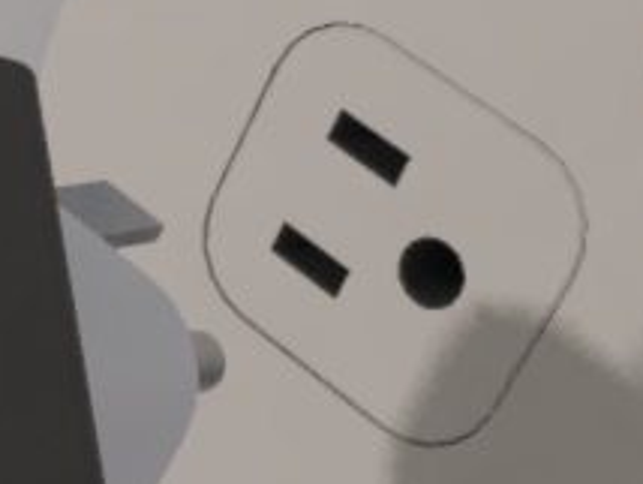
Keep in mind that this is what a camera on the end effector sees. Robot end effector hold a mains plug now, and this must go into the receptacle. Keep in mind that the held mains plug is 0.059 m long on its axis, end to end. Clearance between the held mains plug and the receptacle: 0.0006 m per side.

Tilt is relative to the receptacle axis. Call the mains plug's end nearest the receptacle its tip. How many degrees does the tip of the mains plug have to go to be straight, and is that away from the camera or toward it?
4°, toward the camera

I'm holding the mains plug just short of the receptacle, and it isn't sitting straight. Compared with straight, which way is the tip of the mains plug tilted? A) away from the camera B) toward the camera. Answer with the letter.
A

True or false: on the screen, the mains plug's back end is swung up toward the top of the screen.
True

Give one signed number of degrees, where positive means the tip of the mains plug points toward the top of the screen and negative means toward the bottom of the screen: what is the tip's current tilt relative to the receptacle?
-4

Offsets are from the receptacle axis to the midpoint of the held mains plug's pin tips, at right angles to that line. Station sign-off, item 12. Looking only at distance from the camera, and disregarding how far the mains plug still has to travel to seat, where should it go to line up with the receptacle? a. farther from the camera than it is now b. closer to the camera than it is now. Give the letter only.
a
